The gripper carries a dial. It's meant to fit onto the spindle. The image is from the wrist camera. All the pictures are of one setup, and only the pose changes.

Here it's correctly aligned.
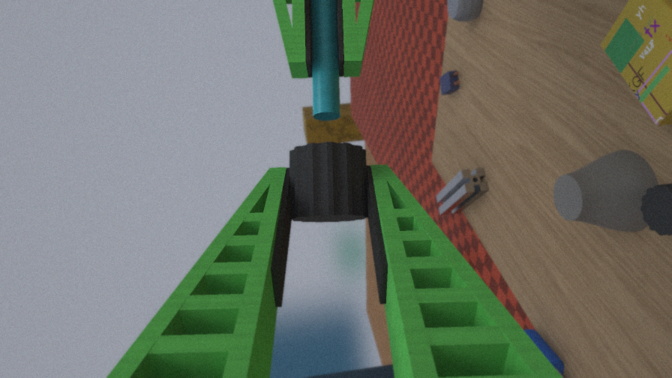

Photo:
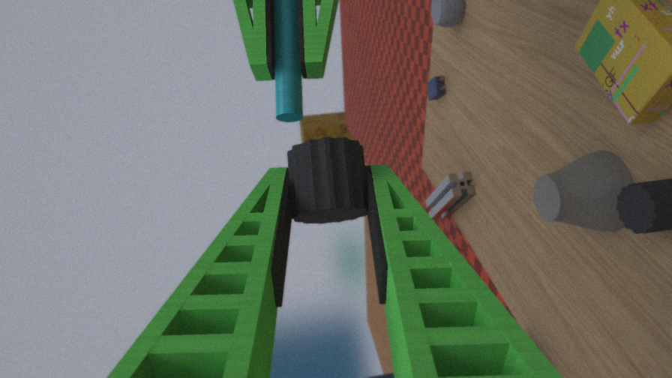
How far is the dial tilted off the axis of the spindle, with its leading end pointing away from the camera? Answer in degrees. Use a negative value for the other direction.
4
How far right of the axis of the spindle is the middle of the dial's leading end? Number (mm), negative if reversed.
9

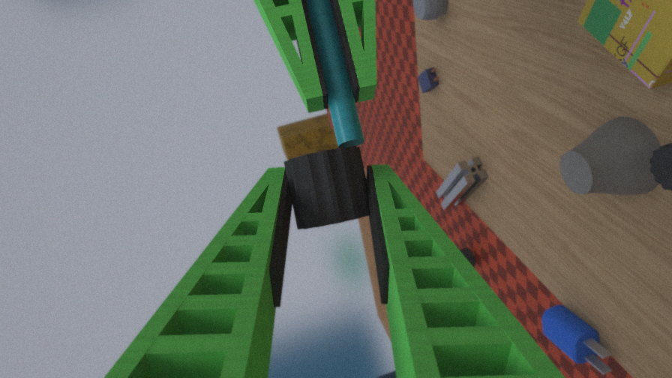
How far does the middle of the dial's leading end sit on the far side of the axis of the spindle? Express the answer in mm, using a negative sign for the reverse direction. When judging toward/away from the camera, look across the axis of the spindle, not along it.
-4
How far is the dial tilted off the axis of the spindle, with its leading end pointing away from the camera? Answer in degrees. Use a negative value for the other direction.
-10
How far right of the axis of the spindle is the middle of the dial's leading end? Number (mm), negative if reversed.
-9

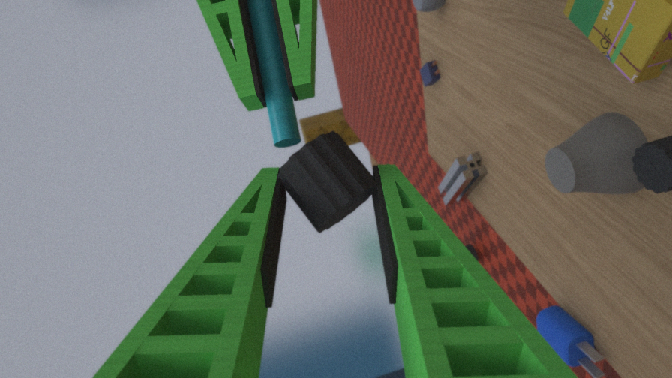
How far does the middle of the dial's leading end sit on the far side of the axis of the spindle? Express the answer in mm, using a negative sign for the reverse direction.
0
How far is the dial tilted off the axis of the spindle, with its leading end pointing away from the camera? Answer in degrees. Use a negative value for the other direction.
4
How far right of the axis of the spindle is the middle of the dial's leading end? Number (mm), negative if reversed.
5

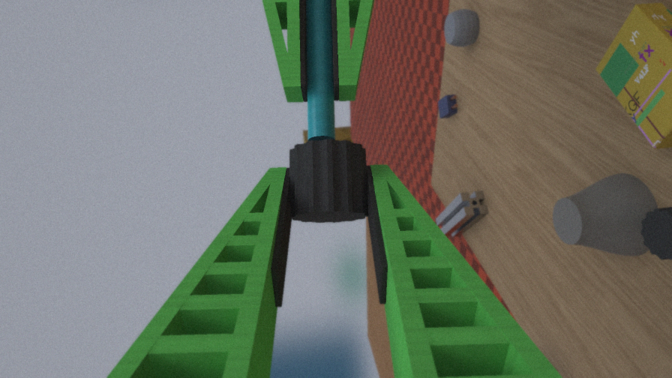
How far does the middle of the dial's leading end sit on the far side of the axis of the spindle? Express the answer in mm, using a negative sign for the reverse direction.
0
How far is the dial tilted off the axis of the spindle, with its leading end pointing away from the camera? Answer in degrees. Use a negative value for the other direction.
0
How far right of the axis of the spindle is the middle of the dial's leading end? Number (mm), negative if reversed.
2

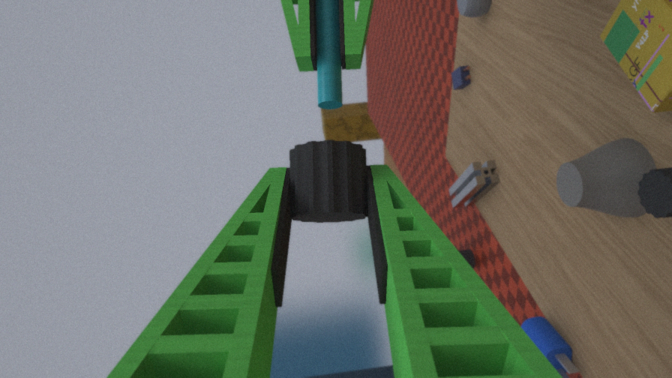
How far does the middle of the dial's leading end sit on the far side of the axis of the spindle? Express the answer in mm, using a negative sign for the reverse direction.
-12
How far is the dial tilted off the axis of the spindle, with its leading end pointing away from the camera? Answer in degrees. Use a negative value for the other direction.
2
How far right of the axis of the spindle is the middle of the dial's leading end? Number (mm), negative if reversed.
-1

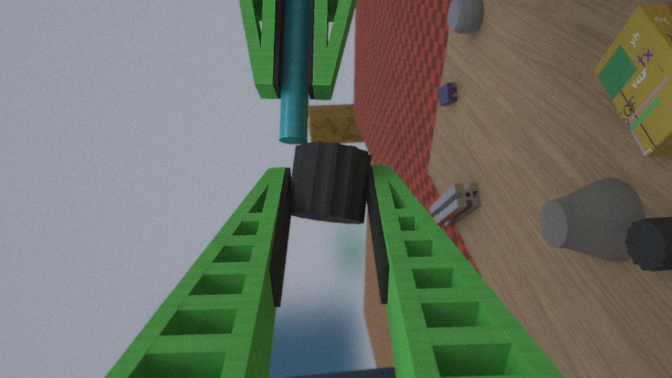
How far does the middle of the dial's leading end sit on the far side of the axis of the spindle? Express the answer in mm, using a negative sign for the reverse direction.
2
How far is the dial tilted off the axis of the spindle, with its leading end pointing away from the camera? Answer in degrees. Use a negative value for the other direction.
-1
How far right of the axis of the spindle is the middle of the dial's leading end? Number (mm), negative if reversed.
11

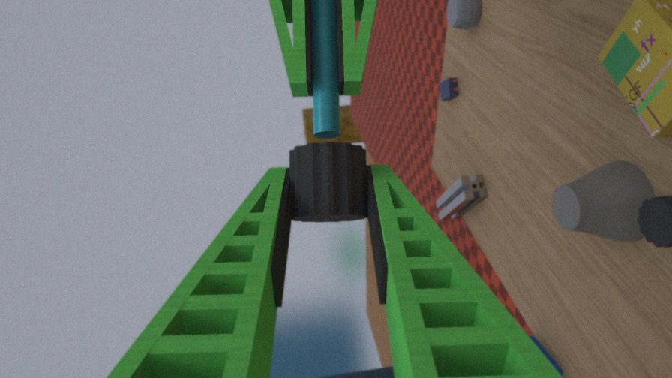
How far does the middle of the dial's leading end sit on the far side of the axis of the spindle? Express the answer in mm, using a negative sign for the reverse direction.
-3
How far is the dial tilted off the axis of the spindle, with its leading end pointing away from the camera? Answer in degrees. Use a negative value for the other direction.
0
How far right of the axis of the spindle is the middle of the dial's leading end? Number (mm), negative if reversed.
0
